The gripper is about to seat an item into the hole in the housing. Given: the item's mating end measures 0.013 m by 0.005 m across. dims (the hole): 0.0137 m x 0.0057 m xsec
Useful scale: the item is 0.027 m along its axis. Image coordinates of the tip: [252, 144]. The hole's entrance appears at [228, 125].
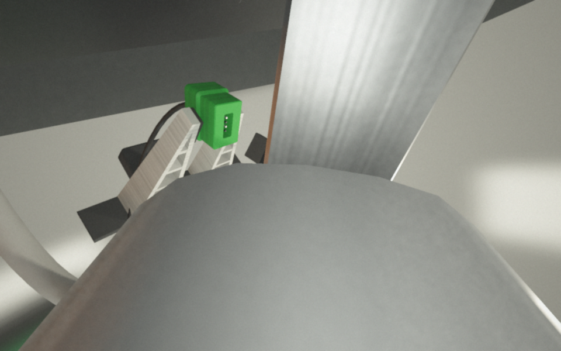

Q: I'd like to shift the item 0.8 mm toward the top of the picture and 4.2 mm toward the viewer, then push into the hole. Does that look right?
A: No. Swing the item's tail end 2° toward the bottom of the picture and 3° toward the viewer, pivoting on its tip. Twist it 30° anticlockwise, as seen from its tail end. Then make that move, and guide it straight in.
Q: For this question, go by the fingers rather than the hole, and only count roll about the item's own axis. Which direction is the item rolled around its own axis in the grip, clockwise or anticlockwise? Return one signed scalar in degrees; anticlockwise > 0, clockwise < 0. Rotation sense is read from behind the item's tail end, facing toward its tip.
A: -30
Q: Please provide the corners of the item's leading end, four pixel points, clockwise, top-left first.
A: [255, 132], [260, 134], [249, 156], [243, 155]
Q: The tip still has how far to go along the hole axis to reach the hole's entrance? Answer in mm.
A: 15.9 mm
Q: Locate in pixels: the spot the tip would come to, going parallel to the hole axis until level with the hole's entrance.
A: [231, 130]
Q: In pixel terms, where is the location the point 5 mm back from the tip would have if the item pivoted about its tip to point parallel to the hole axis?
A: [259, 149]
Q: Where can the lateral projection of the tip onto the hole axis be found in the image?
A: [249, 140]
